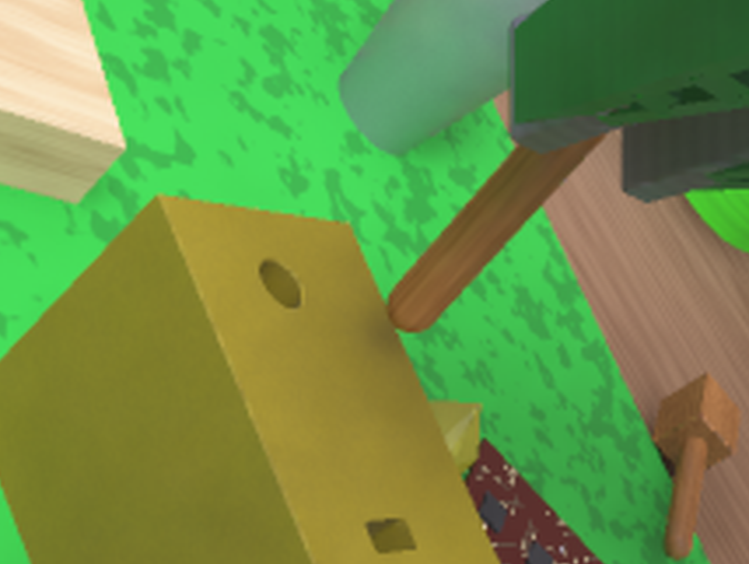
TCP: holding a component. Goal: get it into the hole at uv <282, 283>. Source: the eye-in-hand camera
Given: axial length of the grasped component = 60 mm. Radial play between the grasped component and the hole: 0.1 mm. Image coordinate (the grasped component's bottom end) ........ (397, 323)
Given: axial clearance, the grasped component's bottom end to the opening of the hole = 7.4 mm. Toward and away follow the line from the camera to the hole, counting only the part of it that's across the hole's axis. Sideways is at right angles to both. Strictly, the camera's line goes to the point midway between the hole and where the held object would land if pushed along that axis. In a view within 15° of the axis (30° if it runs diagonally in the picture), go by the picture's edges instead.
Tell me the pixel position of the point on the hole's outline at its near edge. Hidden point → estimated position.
(270, 292)
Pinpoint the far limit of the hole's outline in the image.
(294, 274)
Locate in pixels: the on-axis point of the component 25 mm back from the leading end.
(534, 170)
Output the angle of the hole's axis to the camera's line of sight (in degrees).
57°
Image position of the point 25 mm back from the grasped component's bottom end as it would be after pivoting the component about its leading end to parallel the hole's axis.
(555, 199)
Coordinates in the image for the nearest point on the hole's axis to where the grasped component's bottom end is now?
(322, 248)
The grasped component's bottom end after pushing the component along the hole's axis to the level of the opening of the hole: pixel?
(356, 355)
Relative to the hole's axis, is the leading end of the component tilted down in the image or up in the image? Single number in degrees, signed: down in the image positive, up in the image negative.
9
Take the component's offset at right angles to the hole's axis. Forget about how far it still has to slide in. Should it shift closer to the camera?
Yes
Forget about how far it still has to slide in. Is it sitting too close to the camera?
No
